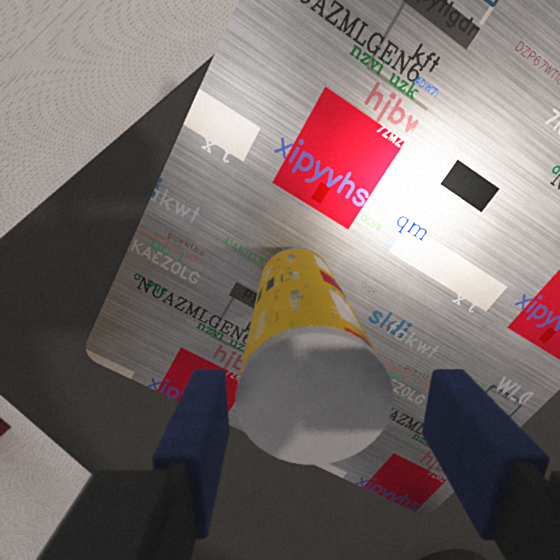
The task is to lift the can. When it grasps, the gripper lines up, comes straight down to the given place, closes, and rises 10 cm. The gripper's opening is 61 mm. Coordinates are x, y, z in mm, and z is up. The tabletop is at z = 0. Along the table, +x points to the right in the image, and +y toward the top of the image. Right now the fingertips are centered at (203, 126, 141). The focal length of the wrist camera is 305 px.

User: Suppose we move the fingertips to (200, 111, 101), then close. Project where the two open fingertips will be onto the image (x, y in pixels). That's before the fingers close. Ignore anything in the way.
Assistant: (237, 370) and (374, 370)

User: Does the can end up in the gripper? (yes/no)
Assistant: yes
